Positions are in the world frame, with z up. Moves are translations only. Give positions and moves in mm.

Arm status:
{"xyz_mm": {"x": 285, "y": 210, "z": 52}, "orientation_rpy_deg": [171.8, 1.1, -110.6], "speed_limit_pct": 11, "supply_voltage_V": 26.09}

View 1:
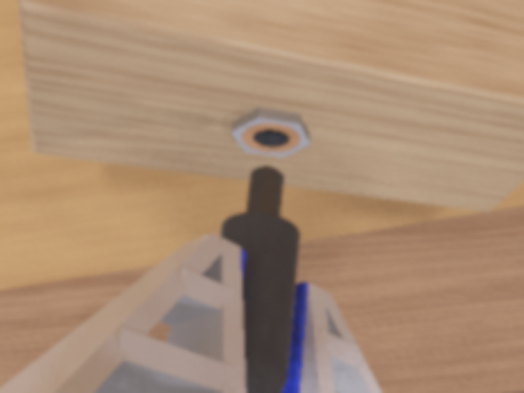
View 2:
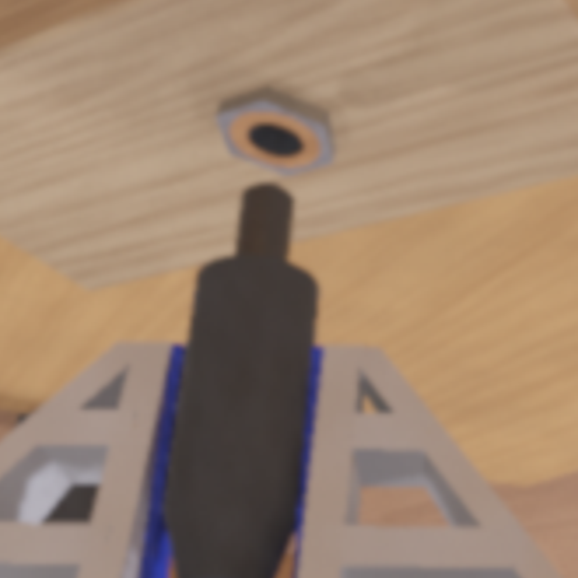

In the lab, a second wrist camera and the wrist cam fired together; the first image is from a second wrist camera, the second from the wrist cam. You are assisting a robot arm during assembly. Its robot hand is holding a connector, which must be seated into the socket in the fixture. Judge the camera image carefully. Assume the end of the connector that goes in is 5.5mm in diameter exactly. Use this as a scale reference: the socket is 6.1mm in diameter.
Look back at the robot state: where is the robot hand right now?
{"x": 285, "y": 210, "z": 52}
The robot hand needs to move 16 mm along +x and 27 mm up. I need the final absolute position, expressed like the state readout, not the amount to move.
{"x": 301, "y": 210, "z": 79}
